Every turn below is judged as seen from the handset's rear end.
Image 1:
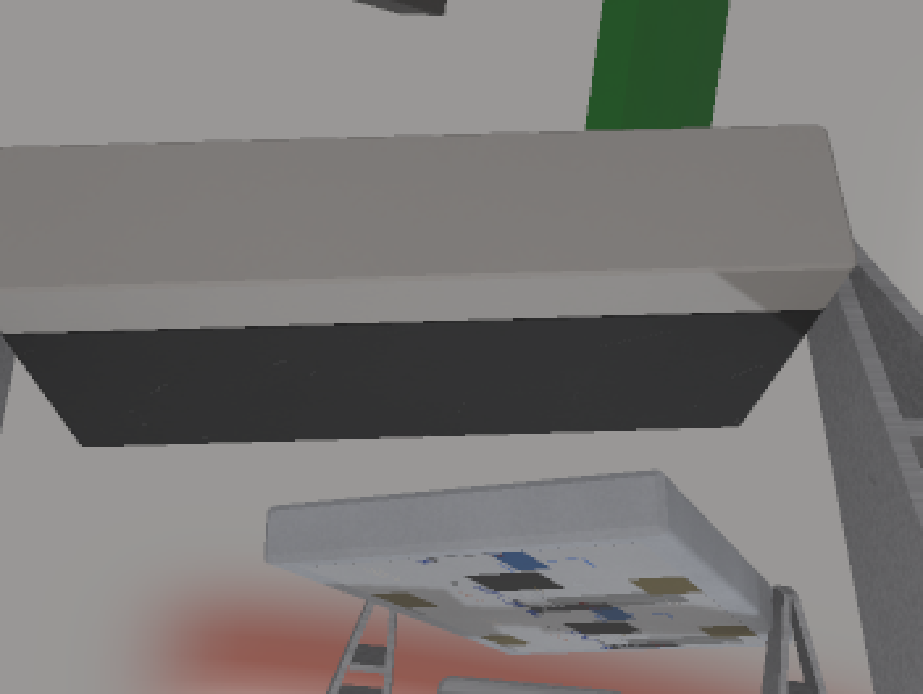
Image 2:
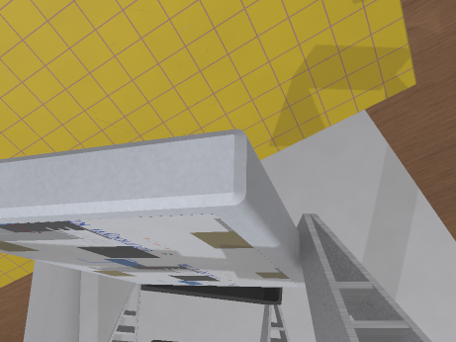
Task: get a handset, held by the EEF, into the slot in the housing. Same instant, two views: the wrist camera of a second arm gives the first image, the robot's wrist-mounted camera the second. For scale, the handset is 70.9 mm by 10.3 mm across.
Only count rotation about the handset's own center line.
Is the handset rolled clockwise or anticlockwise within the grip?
Clockwise

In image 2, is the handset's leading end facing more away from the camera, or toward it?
Away

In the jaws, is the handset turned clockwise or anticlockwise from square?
Clockwise
